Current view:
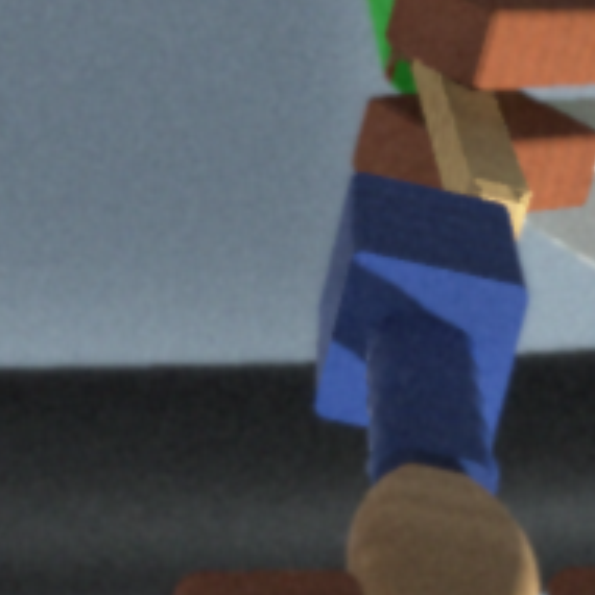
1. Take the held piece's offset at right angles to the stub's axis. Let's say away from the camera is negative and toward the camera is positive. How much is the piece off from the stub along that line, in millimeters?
+6.6 mm
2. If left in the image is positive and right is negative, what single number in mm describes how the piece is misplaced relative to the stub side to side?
+7.2 mm
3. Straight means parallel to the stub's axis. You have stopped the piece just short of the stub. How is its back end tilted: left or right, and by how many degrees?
Left, 2°
